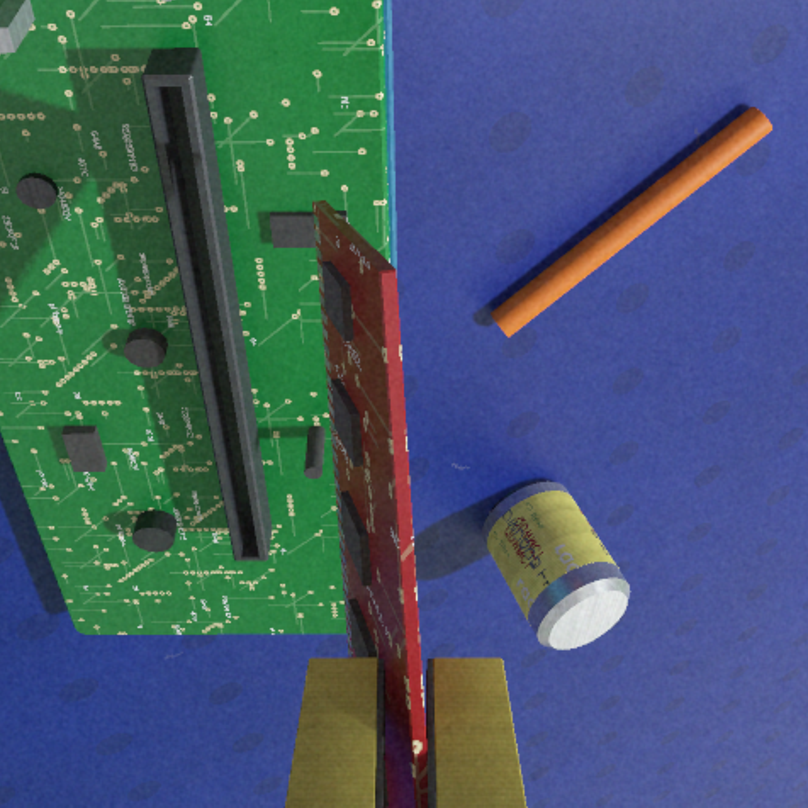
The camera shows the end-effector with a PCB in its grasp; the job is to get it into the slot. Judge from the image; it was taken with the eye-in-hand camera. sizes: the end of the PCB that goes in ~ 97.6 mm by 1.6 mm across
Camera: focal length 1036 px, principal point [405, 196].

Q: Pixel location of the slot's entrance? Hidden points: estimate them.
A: [216, 367]

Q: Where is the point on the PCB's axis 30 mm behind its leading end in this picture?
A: [406, 717]

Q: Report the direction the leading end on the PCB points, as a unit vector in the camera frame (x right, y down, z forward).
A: [-0.26, -0.17, 0.95]

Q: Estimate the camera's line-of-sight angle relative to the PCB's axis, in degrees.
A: 32°

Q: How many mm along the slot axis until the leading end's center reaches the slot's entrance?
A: 31 mm

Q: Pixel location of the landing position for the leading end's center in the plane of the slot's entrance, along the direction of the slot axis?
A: [356, 385]

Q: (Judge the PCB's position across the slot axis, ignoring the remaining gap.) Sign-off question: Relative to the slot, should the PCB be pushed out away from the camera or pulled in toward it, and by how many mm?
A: In toward the camera, 1 mm

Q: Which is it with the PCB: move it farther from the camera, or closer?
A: Move it closer to the camera, 1 mm.

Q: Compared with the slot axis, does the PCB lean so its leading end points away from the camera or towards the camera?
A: away

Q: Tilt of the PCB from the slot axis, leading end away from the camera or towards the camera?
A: away

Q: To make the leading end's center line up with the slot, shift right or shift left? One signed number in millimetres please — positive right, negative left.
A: -21

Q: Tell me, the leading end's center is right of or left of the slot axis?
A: right

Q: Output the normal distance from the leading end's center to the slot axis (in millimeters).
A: 21 mm
